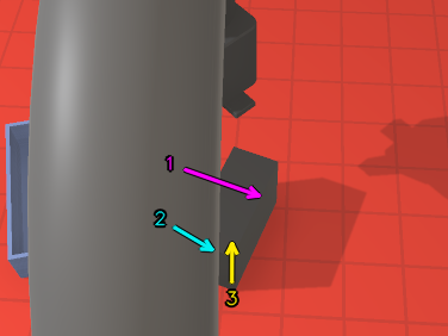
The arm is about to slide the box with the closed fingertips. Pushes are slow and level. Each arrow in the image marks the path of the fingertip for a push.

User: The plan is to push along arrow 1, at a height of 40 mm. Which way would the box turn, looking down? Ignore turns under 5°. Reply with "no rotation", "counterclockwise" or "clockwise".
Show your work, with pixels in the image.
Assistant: The push goes from (185, 169) to (258, 195).
In the image, it goes mostly right.
The center of mass is at (234, 218).
The push's line passes above the center of mass.
Pushing right, above the center of mass, turns it clockwise.
Answer: clockwise
